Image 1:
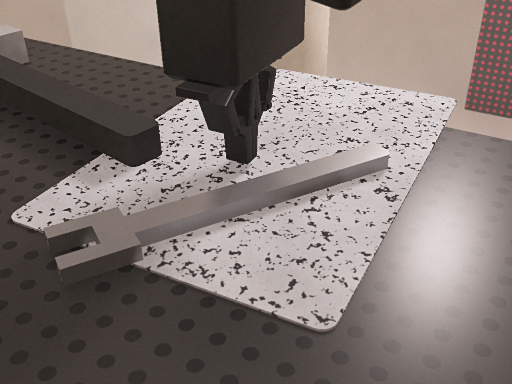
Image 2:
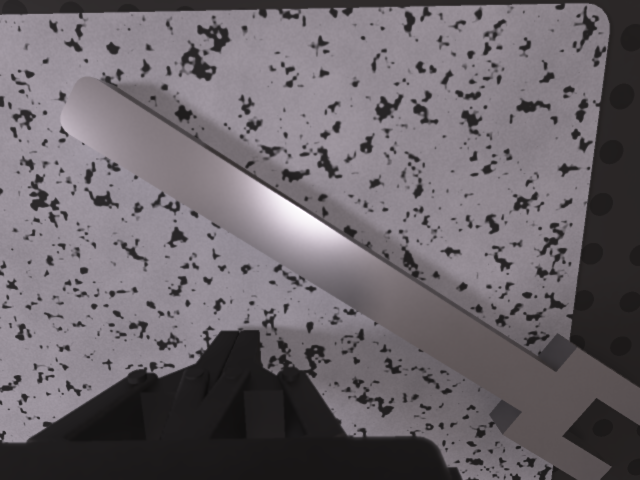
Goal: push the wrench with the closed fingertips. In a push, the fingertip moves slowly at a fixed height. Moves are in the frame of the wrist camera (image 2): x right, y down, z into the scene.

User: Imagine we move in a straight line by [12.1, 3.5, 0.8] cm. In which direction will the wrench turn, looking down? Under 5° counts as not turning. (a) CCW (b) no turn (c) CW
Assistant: a

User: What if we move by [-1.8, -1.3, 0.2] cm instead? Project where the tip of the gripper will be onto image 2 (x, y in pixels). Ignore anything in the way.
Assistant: [190, 315]

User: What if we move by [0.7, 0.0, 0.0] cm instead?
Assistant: [260, 352]
